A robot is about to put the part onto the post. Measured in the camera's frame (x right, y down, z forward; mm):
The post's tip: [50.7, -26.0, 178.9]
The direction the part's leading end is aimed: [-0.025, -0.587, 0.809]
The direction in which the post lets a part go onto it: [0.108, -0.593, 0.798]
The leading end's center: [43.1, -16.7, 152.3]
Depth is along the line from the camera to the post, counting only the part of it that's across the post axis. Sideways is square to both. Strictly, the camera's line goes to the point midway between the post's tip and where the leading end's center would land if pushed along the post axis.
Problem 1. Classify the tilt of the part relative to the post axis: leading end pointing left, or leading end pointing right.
left
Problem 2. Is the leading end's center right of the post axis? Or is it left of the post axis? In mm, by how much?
left, 1.4 mm
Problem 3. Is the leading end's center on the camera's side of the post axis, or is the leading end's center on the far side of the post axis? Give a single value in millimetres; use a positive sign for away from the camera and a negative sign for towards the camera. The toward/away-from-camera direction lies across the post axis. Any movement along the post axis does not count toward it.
-9.5
